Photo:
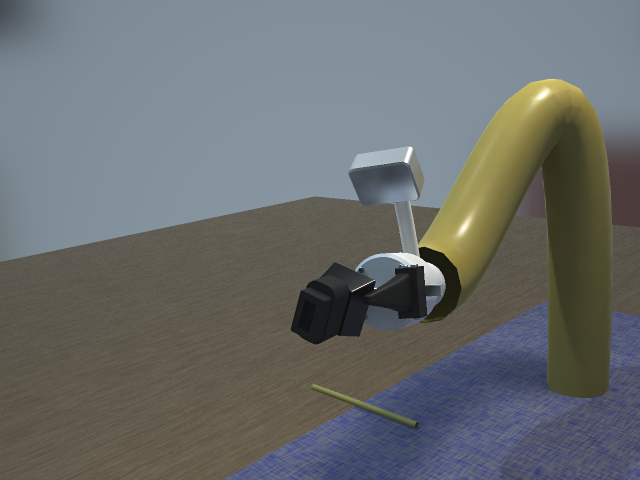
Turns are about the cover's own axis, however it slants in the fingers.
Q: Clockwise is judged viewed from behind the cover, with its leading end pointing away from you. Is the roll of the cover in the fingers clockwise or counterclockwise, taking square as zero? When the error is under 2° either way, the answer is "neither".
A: counterclockwise
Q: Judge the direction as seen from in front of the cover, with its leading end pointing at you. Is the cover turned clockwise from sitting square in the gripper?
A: yes
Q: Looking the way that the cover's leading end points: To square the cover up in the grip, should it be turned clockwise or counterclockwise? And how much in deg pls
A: clockwise, 25°
